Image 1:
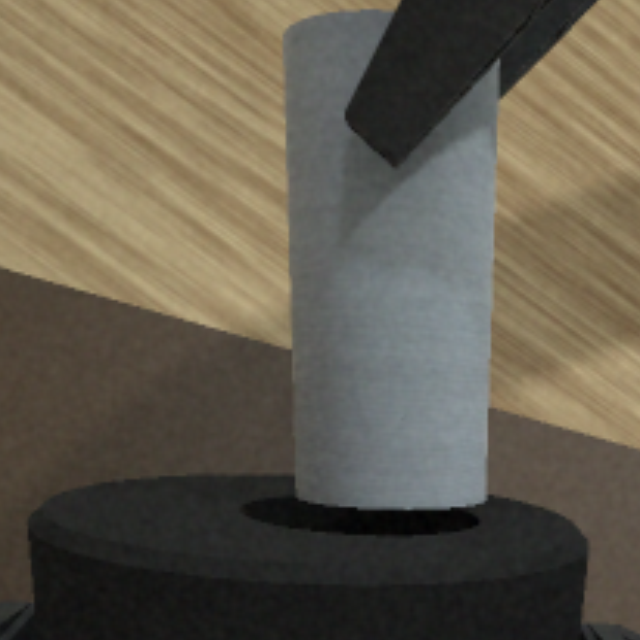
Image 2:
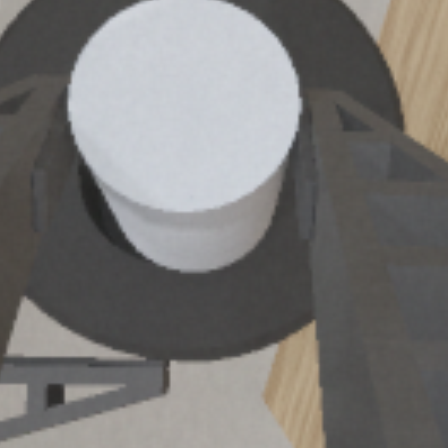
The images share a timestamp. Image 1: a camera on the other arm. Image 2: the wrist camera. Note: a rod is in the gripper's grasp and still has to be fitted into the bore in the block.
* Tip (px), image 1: (391, 496)
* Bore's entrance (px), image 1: (361, 513)
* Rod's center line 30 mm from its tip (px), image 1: (392, 227)
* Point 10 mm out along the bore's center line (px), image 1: (364, 427)
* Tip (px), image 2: (196, 193)
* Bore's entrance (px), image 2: (178, 170)
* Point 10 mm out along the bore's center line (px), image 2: (173, 156)
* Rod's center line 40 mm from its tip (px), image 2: (188, 120)
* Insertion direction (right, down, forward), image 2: [-0.13, 0.19, 0.97]
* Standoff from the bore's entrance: 0.18 cm
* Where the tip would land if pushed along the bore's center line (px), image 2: (196, 195)
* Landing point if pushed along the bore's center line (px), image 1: (391, 511)

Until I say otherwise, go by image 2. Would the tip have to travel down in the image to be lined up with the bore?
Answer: No

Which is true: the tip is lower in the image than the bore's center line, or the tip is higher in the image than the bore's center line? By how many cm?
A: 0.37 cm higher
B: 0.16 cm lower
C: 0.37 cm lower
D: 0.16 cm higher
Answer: C

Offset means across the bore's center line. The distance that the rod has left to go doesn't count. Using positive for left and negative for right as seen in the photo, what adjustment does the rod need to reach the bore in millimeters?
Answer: +2.7 mm

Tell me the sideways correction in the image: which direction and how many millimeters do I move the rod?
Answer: Left, 2.7 mm

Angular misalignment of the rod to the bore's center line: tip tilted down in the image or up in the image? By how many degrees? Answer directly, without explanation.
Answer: Down, 2.0 deg

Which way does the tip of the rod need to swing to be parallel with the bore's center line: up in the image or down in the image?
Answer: Up

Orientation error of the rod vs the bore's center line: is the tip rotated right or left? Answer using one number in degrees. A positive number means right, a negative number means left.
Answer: -1.5
